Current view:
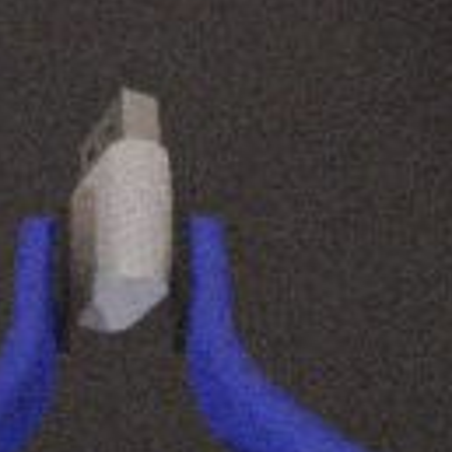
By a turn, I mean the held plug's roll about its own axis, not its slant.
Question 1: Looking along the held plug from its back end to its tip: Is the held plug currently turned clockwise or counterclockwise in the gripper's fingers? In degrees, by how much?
26.0° clockwise
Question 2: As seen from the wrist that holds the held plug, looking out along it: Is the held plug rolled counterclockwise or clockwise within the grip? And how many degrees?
26.0° clockwise
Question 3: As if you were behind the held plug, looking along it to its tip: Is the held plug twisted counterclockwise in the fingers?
No
